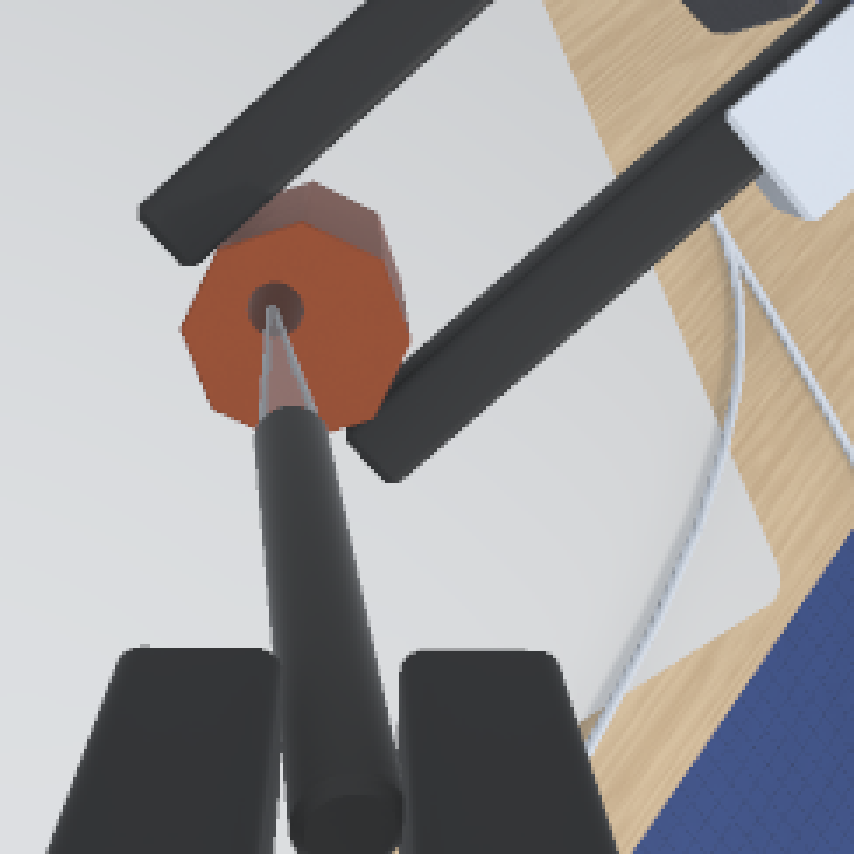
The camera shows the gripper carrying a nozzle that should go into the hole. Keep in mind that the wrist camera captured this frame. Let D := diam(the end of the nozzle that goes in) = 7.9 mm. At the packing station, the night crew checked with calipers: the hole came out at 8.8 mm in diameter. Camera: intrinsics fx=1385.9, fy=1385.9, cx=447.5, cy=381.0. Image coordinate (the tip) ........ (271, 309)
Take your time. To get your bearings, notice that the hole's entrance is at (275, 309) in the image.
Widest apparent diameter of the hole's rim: 56 px
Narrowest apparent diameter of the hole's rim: 54 px
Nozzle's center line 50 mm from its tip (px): (293, 449)
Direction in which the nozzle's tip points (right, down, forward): [-0.16, -0.37, 0.92]
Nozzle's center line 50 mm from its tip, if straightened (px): (245, 400)
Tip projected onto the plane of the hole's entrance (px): (276, 294)
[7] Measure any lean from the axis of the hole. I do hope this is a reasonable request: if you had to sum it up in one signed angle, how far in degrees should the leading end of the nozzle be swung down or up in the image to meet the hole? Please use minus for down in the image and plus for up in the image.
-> -7°
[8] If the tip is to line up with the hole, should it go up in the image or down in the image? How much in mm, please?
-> Down, 2 mm
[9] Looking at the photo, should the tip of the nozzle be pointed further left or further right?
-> It should be pointed further right.
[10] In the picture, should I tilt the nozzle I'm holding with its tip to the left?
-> No
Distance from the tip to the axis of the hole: 2 mm
